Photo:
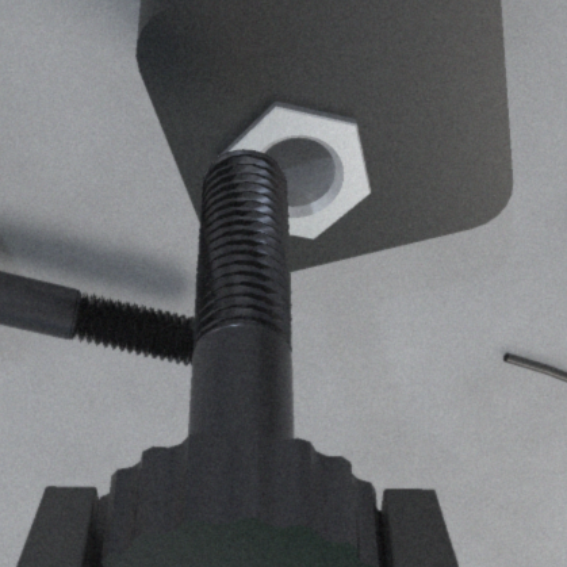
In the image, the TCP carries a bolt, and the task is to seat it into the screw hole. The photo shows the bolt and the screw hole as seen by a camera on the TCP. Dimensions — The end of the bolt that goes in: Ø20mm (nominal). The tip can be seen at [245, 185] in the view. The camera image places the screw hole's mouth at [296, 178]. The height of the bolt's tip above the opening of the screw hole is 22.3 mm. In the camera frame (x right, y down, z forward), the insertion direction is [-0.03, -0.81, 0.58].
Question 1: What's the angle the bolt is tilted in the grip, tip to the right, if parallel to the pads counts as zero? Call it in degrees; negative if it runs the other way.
0
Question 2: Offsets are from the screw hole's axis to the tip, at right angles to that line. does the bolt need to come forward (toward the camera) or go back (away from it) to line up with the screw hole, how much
back, 15 mm
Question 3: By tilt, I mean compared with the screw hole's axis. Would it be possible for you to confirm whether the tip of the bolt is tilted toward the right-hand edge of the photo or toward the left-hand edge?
It is tilted toward the right-hand edge.
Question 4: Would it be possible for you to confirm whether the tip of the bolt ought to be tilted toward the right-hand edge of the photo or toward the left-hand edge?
It ought to be tilted toward the left-hand edge.
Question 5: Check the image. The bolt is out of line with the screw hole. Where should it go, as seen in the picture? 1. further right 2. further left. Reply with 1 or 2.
1
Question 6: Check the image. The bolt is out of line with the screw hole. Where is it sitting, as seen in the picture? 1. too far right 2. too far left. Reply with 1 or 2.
2
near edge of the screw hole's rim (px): [295, 142]
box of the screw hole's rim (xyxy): [257, 142, 336, 211]
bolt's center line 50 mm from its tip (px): [242, 339]
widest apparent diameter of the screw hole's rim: 80 px
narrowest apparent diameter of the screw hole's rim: 68 px
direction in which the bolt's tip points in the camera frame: [0.00, -0.81, 0.58]
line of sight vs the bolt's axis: 35°
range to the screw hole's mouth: 25.5 cm
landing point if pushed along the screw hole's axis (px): [243, 129]
